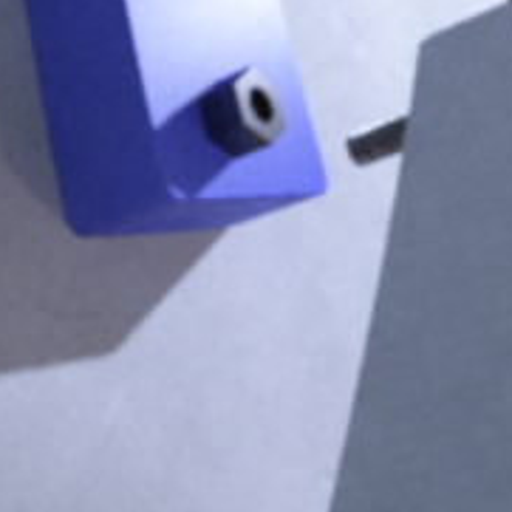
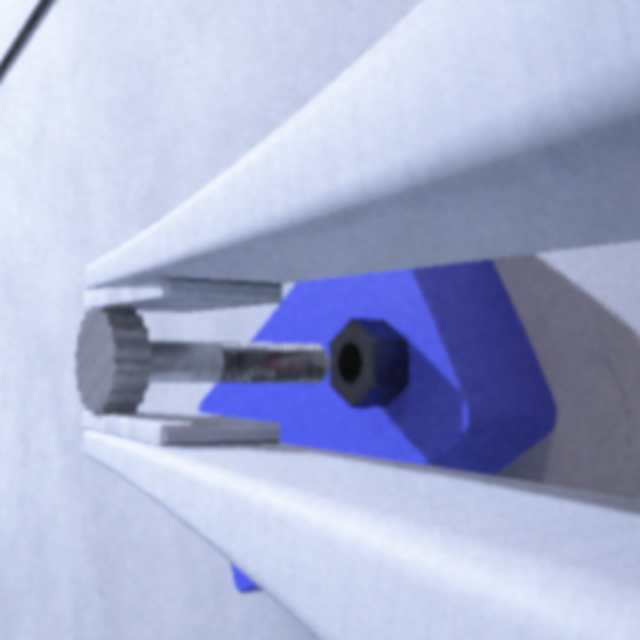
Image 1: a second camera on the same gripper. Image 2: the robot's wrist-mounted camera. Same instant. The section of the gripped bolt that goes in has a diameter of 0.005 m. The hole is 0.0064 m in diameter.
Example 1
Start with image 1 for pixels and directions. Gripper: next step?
Move the gripped bolt 0.012 m toward the top of the picture and 0.012 m to the far side. Then guide it straight in.
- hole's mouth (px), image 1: [261, 104]
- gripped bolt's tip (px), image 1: [355, 151]
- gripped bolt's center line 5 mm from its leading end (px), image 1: [385, 139]
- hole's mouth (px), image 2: [349, 362]
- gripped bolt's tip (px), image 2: [318, 364]
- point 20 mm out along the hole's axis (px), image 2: [246, 360]
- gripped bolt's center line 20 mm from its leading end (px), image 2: [184, 361]
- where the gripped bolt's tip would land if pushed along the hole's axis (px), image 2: [423, 365]
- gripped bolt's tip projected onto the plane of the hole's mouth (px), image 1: [248, 191]
